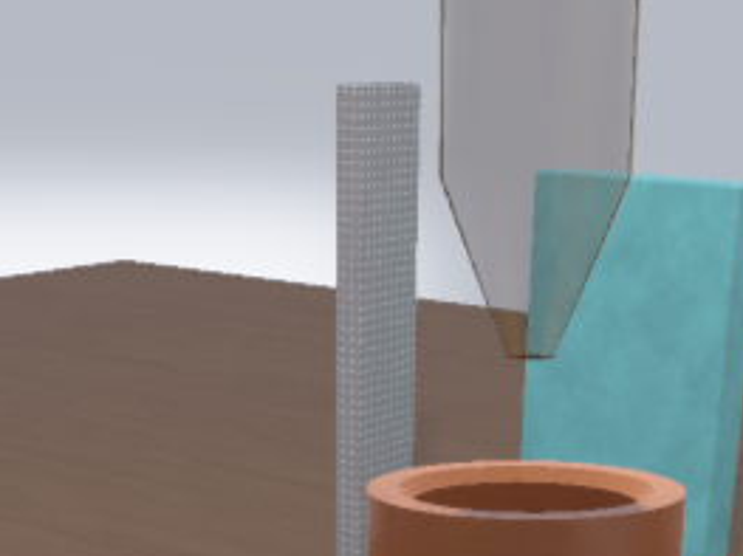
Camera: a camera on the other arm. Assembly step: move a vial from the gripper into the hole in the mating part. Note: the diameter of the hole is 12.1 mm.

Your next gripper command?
It's lined up and straight, so guide it straight in.
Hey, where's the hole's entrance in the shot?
(525, 487)
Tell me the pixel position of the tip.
(529, 357)
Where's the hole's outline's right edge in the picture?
(640, 489)
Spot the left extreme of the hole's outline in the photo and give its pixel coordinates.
(411, 486)
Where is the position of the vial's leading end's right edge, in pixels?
(553, 357)
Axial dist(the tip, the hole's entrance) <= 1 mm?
no
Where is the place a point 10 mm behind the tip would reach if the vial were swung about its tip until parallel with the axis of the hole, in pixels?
(535, 145)
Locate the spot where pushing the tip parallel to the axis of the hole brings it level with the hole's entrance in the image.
(526, 490)
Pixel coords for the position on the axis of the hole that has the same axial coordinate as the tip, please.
(528, 355)
